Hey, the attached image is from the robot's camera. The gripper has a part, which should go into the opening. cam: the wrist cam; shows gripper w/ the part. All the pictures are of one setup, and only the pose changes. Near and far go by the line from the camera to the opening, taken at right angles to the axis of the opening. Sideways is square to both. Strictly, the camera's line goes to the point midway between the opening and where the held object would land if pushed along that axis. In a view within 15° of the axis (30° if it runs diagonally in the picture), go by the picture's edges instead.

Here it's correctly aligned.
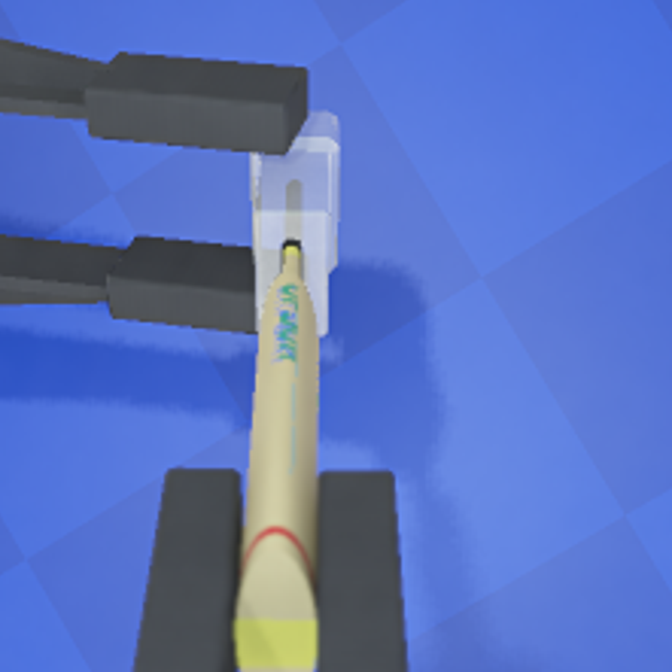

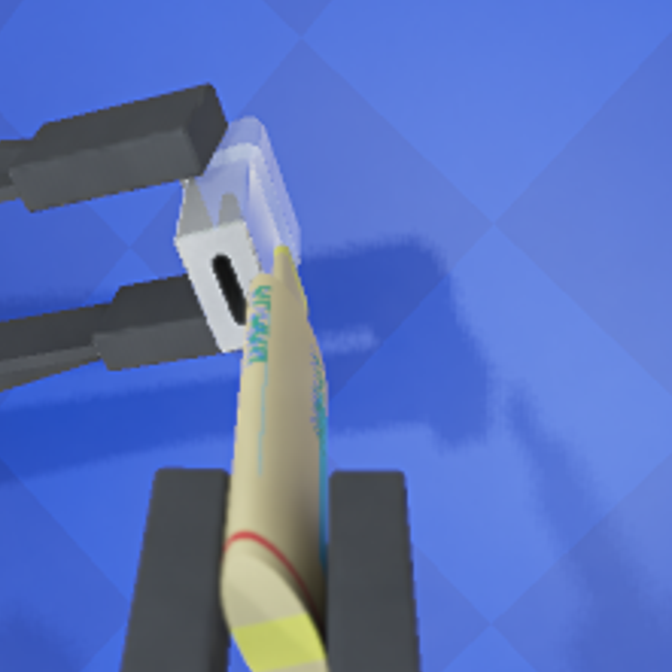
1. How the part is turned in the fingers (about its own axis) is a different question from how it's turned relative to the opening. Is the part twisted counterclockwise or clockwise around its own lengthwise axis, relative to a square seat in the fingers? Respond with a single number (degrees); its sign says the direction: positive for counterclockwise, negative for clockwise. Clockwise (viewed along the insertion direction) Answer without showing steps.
+17.2

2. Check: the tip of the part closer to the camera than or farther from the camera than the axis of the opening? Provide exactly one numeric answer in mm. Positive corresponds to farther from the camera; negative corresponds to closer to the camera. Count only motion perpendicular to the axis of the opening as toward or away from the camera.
-3.3

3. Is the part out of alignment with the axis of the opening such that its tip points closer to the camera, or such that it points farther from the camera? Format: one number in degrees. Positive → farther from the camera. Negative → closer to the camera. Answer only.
0.0

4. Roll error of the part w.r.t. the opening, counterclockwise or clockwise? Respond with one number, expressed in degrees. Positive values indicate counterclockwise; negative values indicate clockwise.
-0.8
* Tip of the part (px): x=291, y=275
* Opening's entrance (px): x=231, y=290

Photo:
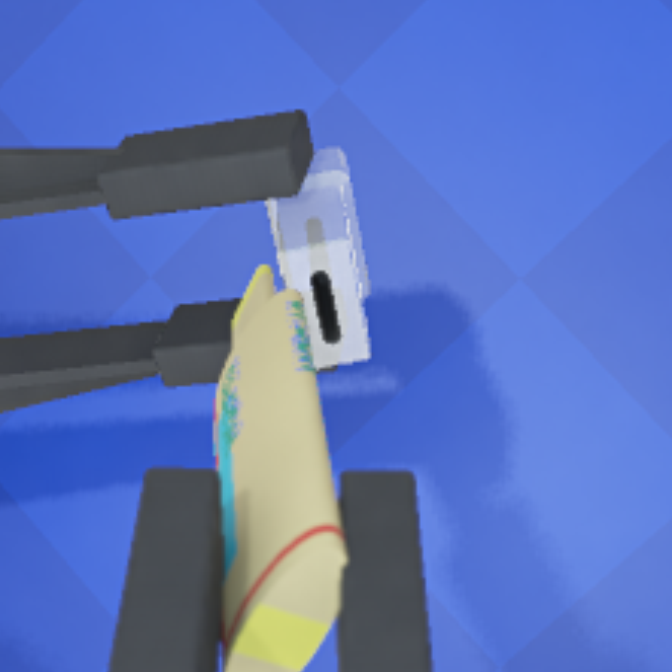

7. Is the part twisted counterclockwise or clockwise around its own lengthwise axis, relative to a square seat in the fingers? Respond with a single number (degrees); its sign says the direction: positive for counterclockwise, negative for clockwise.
-25.5

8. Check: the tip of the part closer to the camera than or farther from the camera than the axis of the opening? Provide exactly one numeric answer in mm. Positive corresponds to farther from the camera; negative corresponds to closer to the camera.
-2.8

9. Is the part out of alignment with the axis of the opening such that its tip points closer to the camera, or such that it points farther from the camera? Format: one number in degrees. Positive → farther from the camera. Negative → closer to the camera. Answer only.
-0.7

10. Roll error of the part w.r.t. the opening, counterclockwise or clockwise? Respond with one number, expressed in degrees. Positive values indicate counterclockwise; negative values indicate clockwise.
-37.3
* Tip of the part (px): x=251, y=294
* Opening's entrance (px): x=325, y=308

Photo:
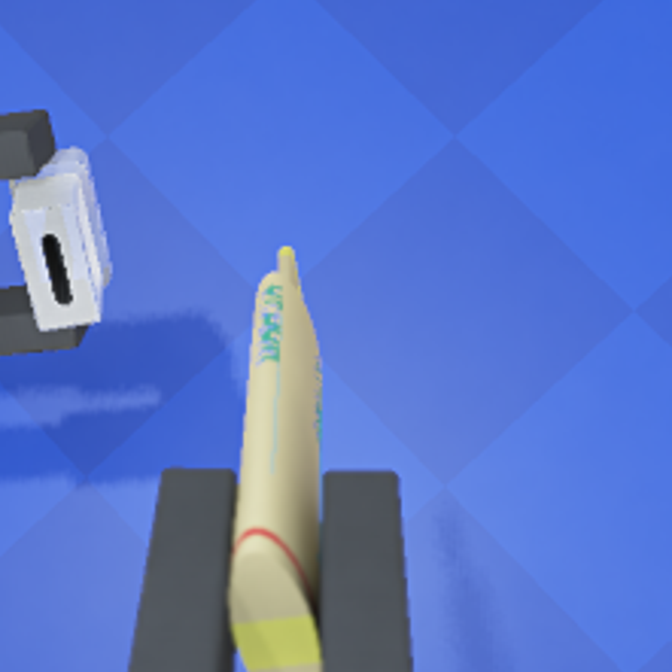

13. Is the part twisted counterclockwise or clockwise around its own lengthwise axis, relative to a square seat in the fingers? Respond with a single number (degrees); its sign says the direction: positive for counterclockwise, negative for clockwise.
+9.9

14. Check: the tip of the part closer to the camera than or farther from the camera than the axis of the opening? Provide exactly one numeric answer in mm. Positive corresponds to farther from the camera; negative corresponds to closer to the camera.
-2.8

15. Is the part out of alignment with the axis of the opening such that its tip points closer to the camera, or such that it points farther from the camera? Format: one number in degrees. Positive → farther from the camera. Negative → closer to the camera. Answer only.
-9.4

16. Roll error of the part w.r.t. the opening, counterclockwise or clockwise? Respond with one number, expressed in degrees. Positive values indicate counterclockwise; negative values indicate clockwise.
+2.9
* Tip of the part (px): x=292, y=277
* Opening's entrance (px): x=56, y=270

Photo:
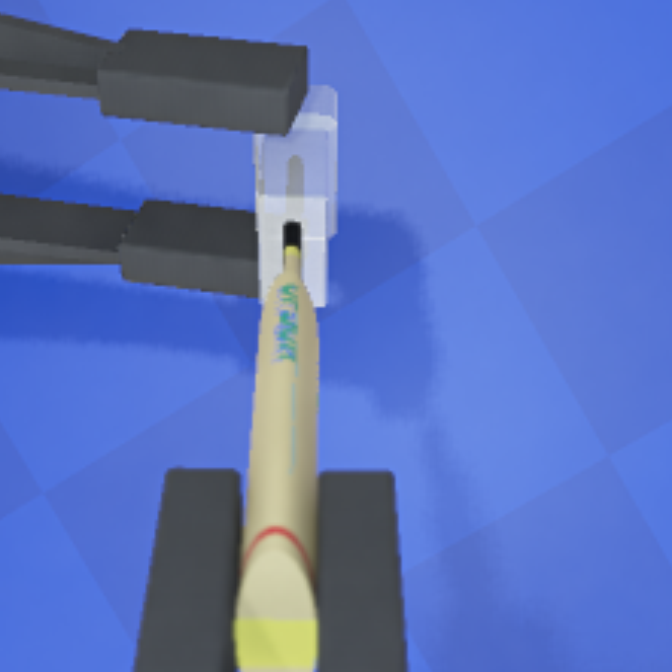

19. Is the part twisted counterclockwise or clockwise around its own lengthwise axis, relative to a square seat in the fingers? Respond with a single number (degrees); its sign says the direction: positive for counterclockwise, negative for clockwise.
0.0

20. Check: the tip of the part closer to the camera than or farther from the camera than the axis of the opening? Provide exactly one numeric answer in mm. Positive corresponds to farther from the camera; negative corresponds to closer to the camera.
-4.6

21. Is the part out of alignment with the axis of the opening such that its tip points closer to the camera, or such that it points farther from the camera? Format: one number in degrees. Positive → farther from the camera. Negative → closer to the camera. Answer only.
+5.4

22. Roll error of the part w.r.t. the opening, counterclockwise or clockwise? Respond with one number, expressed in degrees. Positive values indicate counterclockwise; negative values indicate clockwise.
0.0
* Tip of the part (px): x=292, y=277
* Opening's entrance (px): x=292, y=254

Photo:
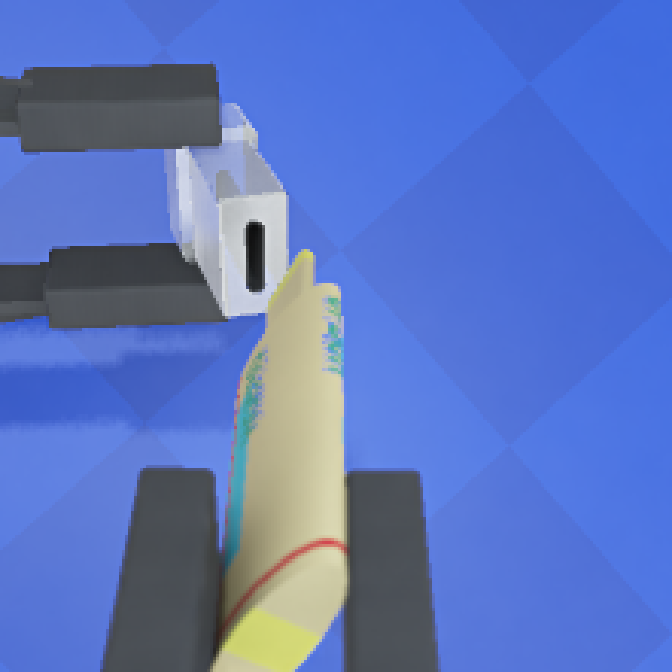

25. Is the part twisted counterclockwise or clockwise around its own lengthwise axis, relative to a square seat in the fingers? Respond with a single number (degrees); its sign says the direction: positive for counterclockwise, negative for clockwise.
-31.1

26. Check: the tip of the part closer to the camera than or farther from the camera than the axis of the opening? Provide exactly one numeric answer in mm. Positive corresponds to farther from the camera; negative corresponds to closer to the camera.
-1.5

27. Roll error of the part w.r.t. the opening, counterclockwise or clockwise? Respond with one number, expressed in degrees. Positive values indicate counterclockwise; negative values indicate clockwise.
-31.1
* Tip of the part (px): x=290, y=277
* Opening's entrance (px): x=255, y=257
